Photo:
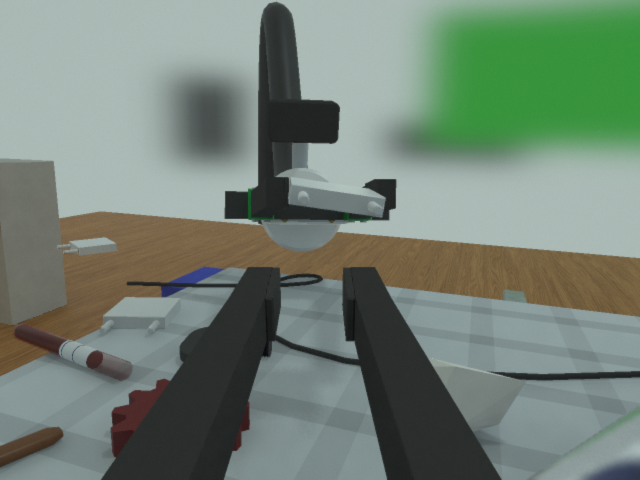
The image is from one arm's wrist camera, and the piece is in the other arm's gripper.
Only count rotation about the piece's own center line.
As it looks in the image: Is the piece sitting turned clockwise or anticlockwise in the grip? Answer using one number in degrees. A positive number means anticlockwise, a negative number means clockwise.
-7

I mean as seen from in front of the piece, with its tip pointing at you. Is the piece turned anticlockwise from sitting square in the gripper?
No
